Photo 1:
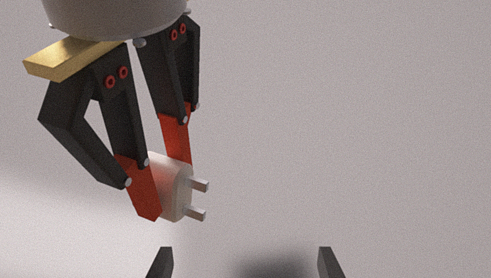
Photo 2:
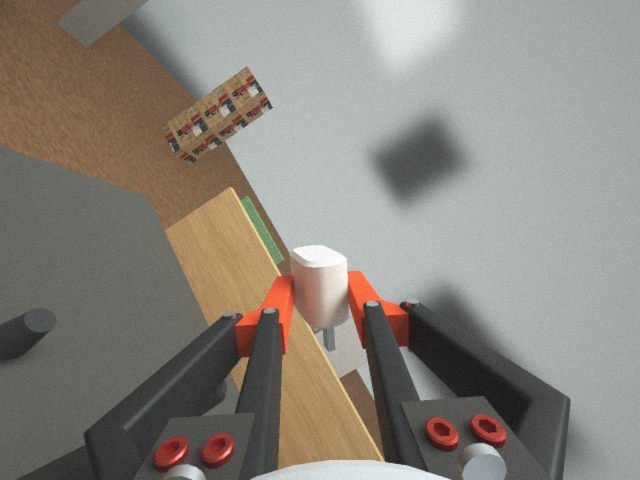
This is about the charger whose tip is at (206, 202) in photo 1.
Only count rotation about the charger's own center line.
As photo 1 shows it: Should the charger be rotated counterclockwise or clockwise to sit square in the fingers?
Counterclockwise

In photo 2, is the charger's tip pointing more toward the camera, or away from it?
Away
